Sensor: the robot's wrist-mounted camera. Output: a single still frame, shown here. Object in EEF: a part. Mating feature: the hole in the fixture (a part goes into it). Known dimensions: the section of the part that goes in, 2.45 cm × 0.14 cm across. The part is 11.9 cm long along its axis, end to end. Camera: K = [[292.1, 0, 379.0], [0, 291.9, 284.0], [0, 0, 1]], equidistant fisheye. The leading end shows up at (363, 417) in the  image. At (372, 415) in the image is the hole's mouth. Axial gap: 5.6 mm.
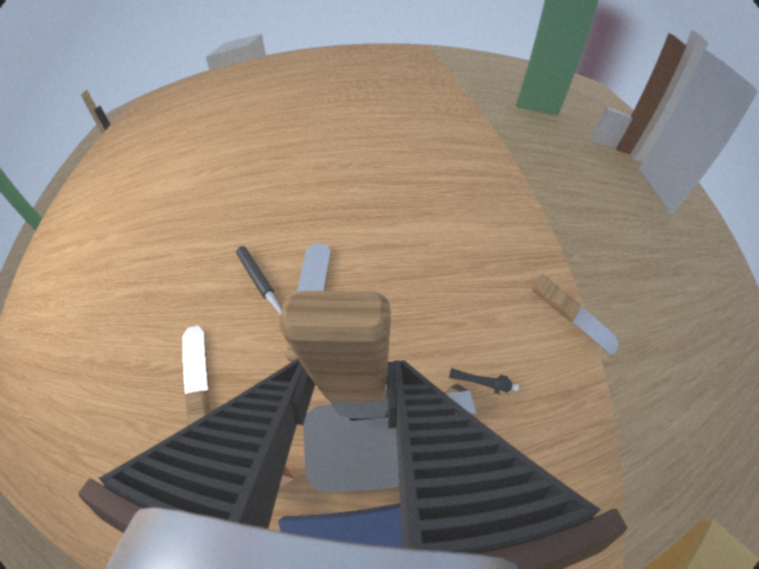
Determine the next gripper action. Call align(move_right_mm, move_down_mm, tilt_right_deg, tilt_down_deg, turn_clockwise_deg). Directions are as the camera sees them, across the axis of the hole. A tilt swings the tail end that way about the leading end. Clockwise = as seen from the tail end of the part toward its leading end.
align(5.0, -2.4, 0, 0, -6)
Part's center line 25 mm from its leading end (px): (360, 409)
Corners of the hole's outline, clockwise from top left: (349, 414), (395, 409), (396, 416), (349, 421)
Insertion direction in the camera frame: [0.01, 0.59, 0.81]
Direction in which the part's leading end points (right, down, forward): [0.00, 0.59, 0.81]
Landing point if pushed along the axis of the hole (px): (363, 419)
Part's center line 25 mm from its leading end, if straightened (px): (360, 409)
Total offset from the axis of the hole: 5.5 mm
